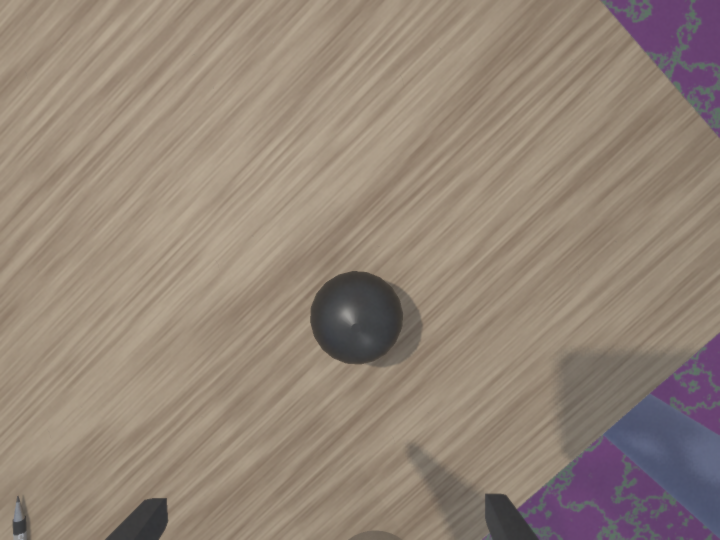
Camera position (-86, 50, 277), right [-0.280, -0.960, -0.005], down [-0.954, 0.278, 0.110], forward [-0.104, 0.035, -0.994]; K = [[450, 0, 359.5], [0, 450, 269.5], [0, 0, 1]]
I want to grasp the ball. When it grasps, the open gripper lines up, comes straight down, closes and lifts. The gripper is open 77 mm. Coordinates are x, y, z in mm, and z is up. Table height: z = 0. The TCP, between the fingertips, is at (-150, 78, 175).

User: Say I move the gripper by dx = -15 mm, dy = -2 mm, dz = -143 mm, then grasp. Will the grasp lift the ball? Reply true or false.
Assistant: false
